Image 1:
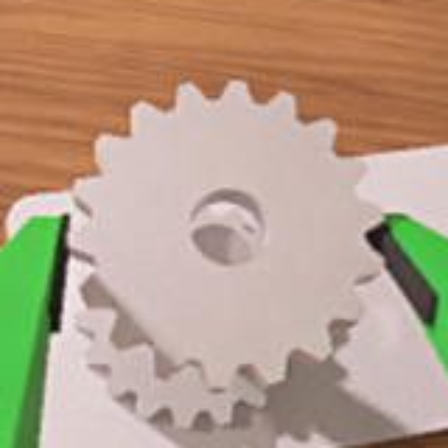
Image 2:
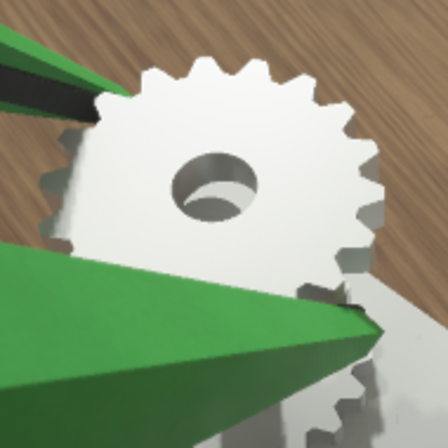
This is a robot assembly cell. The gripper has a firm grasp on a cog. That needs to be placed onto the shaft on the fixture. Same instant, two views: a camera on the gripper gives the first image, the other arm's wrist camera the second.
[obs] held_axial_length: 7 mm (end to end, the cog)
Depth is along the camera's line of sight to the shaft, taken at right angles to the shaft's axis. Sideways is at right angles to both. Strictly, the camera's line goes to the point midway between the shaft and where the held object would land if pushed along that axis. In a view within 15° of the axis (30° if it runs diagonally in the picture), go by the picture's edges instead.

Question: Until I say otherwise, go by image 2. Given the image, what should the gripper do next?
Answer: Move the cog 2.5 mm left. Then push it straight on.
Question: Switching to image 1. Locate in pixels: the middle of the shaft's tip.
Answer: (215, 258)
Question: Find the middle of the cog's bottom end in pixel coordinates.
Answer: (224, 239)
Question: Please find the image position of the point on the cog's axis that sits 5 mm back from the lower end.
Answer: (228, 230)
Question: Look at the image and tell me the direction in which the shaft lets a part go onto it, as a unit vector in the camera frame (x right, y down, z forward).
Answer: [0.00, 0.37, 0.93]
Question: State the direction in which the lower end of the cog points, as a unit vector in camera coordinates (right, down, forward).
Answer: [0.00, 0.37, 0.93]
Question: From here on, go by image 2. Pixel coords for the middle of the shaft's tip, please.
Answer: (207, 228)
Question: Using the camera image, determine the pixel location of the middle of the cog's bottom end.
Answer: (222, 214)
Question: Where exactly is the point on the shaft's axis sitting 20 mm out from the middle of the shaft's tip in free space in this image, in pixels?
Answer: (183, 144)
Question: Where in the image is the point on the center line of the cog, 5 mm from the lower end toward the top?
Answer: (216, 194)
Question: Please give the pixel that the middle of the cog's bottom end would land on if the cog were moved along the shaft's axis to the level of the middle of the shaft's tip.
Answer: (224, 224)
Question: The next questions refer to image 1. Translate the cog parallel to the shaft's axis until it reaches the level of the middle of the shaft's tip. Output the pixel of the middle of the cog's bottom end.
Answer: (222, 244)
